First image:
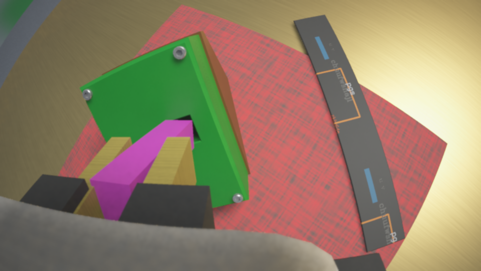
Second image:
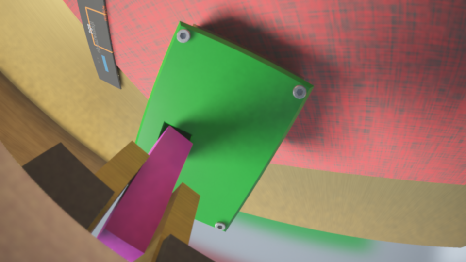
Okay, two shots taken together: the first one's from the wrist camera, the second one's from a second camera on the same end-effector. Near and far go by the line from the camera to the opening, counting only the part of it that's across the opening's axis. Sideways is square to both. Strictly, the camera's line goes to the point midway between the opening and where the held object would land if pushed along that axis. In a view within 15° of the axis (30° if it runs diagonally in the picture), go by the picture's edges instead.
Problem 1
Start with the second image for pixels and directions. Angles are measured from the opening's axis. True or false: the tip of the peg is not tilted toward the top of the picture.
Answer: False
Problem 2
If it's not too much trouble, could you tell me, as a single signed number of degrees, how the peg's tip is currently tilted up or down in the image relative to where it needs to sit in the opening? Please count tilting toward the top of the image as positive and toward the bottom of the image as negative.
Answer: +9°
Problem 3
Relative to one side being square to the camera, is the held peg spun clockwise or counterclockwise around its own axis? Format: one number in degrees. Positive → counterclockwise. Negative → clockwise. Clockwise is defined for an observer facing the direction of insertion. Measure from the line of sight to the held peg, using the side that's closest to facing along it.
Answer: -9
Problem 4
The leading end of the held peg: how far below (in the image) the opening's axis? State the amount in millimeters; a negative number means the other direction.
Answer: 0.6
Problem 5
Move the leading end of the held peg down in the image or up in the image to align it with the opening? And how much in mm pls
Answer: Up, 0.6 mm
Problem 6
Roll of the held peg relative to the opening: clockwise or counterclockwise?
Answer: Clockwise
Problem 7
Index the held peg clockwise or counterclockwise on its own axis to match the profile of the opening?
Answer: Counterclockwise
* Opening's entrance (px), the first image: (181, 132)
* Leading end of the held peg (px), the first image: (179, 133)
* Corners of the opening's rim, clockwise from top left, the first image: (163, 124), (189, 115), (200, 141), (175, 148)
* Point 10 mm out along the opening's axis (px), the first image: (177, 141)
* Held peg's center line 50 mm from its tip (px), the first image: (130, 185)
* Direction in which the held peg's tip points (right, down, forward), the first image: [0.07, -0.34, 0.94]
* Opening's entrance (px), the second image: (173, 141)
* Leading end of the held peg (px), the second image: (173, 143)
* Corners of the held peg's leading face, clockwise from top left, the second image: (169, 125), (192, 143), (177, 160), (154, 143)
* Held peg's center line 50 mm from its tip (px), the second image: (130, 224)
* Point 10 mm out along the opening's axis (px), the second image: (166, 149)
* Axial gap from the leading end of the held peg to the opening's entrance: 1.6 mm
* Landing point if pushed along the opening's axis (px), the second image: (174, 142)
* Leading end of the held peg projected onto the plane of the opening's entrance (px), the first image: (180, 132)
